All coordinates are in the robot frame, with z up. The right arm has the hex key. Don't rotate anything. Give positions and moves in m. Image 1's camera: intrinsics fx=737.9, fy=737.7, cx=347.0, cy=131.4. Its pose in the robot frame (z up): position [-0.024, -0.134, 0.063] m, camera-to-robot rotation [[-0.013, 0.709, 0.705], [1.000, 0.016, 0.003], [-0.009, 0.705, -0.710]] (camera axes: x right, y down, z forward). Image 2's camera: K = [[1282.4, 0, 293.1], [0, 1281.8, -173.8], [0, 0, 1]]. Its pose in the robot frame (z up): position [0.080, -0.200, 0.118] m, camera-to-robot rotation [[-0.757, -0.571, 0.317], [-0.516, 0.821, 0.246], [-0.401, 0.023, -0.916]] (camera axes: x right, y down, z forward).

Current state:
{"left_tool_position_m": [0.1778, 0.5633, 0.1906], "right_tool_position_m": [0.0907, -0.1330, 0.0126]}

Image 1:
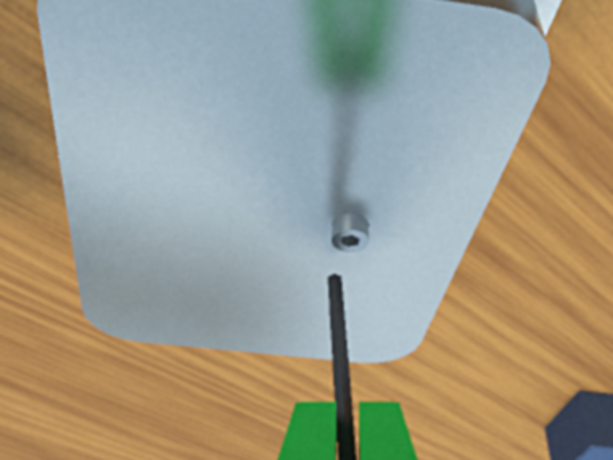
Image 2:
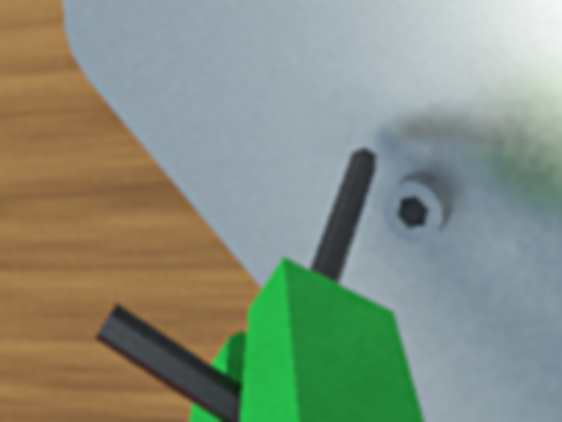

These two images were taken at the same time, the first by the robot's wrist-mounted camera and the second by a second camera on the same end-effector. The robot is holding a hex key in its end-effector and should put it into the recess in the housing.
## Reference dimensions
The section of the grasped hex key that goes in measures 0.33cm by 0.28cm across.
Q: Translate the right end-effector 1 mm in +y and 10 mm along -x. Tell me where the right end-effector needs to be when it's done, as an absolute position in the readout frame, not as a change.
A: [0.0807, -0.1320, 0.0126]
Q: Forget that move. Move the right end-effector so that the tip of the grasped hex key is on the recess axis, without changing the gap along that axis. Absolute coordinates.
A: [0.0831, -0.1301, 0.0126]
